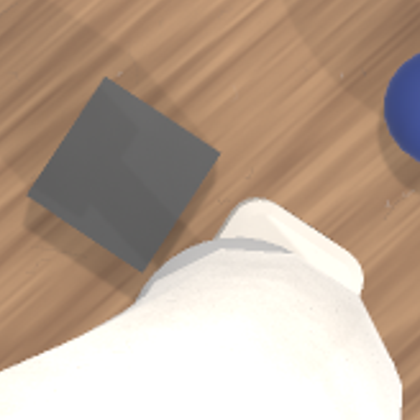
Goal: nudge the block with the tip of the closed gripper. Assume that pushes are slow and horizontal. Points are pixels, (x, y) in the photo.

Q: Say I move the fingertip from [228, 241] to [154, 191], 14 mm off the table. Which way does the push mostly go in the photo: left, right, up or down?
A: left

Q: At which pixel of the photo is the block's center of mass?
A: [124, 172]

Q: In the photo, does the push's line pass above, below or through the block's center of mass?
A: Through it

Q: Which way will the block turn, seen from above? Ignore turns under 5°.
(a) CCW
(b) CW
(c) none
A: c
